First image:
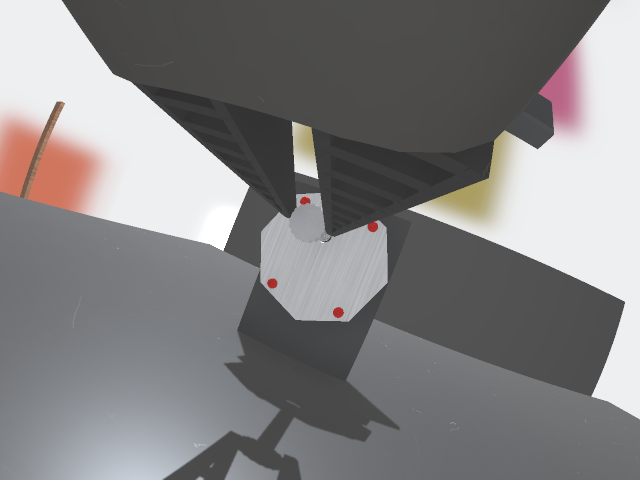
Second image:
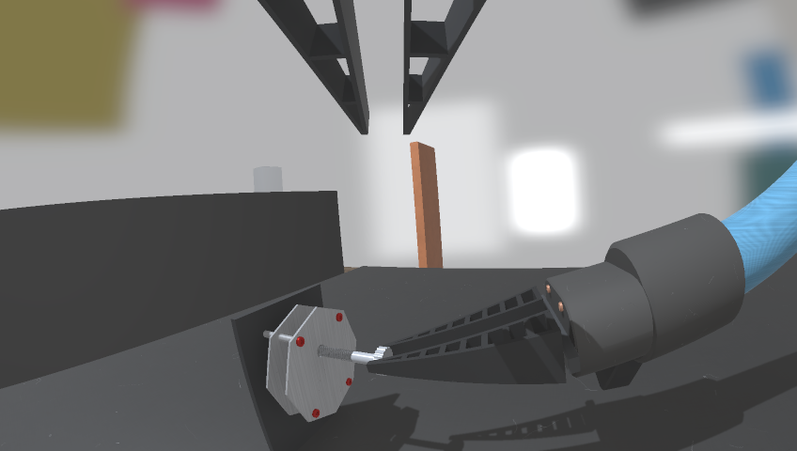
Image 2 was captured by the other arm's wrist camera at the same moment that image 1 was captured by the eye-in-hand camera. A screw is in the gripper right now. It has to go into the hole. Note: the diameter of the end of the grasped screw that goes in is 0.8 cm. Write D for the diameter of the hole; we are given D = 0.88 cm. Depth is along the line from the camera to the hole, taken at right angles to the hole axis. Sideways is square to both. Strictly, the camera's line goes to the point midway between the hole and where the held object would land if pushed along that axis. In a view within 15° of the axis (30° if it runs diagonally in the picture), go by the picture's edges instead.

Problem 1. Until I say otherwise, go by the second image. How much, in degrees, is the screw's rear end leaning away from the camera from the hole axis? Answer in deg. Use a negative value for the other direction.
0
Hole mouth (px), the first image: (324, 235)
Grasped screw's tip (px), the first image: (324, 235)
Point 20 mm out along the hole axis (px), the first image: (318, 231)
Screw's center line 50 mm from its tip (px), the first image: (308, 222)
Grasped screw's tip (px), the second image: (321, 350)
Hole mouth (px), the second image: (321, 350)
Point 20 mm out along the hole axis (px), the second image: (344, 355)
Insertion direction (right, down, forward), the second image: [-0.93, 0.04, 0.38]
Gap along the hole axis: 0.2 mm
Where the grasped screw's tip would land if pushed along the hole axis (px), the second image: (321, 350)
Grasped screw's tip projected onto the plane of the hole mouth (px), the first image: (324, 235)

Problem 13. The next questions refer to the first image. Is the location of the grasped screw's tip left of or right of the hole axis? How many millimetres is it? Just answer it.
Right, 0.1 mm

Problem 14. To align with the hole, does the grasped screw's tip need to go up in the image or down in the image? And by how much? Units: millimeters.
Down, 0.1 mm
